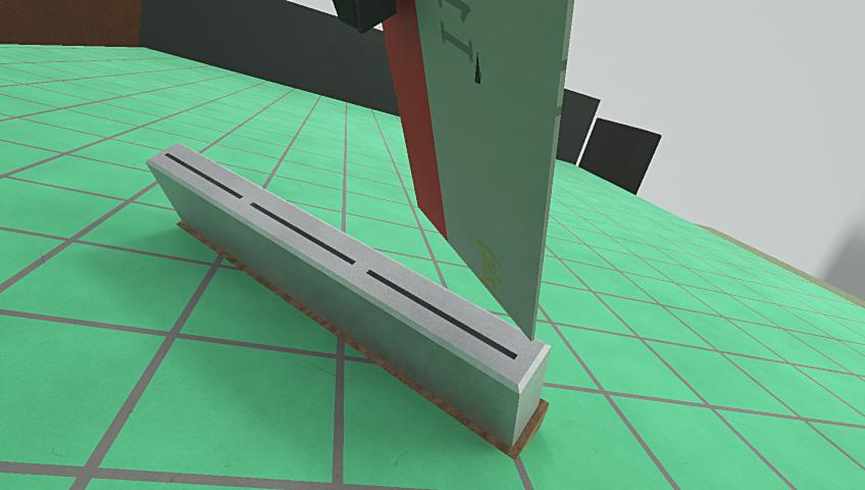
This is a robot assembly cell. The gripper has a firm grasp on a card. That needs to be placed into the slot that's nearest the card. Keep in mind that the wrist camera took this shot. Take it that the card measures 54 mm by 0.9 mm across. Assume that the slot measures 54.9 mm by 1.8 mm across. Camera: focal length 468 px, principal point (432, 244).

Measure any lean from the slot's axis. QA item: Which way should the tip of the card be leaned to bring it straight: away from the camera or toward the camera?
The tip should be leaned 4° toward the camera.
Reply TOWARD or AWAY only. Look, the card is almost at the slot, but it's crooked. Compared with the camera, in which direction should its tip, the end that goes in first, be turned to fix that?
TOWARD
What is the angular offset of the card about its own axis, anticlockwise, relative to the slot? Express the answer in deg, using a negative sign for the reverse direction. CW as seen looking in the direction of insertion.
-23
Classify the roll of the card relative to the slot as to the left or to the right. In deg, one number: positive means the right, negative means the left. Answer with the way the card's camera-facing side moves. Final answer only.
-23
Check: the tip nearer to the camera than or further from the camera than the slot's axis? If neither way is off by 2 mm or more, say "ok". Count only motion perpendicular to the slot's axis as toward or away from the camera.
ok
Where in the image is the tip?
(468, 265)
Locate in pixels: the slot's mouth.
(435, 310)
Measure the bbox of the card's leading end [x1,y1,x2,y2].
[420, 208, 530, 337]
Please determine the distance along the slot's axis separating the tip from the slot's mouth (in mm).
19.3 mm
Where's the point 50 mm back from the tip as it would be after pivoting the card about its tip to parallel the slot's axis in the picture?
(465, 92)
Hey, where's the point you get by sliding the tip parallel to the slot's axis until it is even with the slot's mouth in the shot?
(469, 307)
